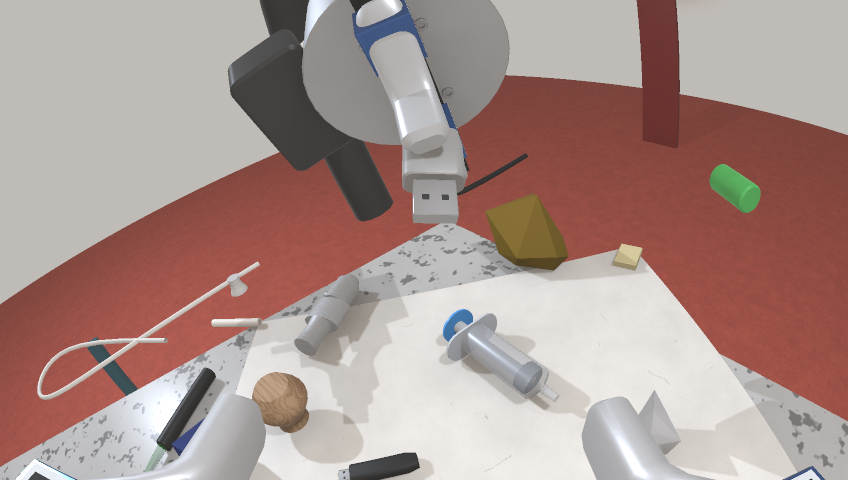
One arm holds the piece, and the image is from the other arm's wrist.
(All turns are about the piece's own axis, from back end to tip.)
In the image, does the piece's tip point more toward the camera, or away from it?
Toward
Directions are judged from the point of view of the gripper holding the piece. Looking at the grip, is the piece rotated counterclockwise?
Yes
